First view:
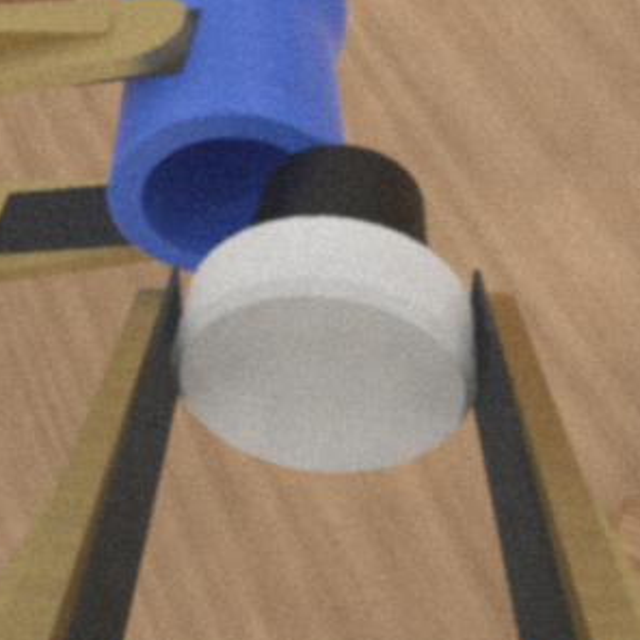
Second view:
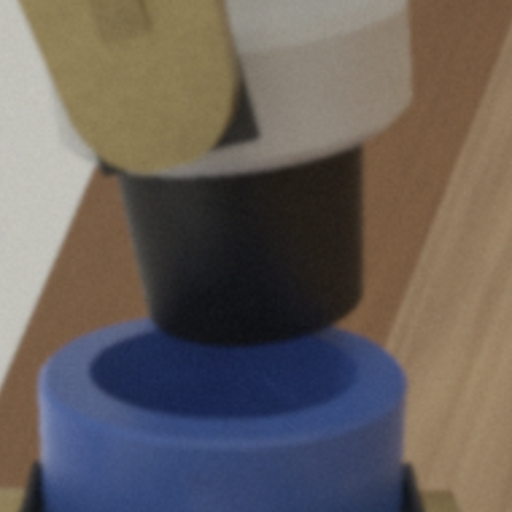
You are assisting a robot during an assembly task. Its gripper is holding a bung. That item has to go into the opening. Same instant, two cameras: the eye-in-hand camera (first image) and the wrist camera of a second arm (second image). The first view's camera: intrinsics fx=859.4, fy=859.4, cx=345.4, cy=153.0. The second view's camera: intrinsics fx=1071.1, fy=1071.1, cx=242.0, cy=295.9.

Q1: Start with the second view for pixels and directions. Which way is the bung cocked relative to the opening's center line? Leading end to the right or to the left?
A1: right
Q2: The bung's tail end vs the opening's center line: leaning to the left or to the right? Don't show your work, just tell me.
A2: left
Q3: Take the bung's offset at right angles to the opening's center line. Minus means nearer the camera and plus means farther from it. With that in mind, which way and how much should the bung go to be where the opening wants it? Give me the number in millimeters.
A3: -11.5 mm
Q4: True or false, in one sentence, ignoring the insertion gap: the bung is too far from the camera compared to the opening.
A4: True, it is too far from the camera.
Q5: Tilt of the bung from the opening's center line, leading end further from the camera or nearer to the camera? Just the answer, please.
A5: further
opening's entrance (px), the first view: x=231, y=202
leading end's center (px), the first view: x=342, y=208
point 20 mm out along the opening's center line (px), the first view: x=230, y=365
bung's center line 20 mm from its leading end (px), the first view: x=324, y=361
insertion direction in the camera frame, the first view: [-0.09, -0.69, 0.72]
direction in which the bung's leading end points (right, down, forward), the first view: [0.07, -0.62, 0.78]
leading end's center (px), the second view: x=255, y=295
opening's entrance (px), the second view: x=223, y=365
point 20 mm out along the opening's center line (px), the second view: x=226, y=79
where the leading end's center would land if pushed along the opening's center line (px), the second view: x=255, y=316
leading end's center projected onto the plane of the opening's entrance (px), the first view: x=341, y=196
